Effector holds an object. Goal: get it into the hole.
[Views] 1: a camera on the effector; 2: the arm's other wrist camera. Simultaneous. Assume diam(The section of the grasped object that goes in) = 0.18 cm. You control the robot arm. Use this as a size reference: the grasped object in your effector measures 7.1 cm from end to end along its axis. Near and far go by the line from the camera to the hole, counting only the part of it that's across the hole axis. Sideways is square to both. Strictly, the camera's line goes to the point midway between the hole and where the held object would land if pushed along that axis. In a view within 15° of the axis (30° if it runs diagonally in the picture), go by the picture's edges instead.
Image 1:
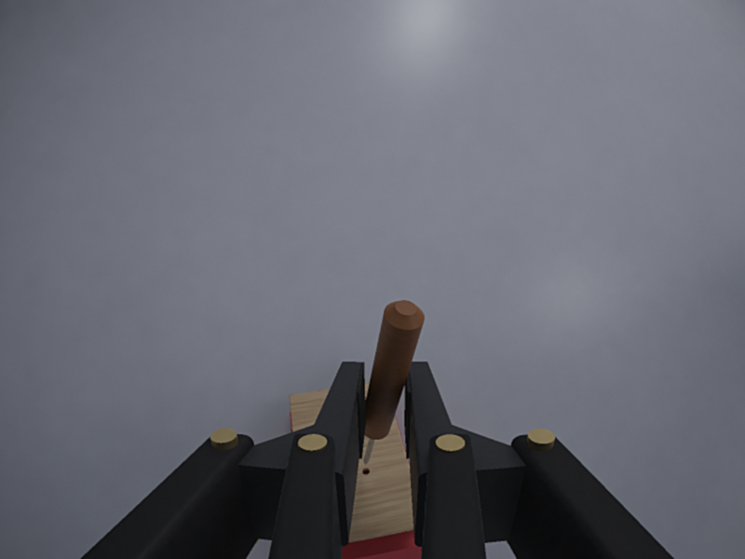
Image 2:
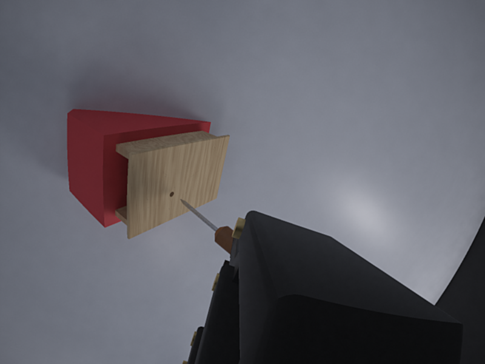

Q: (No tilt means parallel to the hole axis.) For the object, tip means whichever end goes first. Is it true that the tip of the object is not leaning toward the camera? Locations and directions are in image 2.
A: No

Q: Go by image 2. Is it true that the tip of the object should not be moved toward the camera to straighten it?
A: Yes

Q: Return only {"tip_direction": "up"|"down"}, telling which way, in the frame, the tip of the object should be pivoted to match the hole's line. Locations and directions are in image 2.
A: {"tip_direction": "down"}

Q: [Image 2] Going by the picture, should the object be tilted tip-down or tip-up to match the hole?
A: tip-down
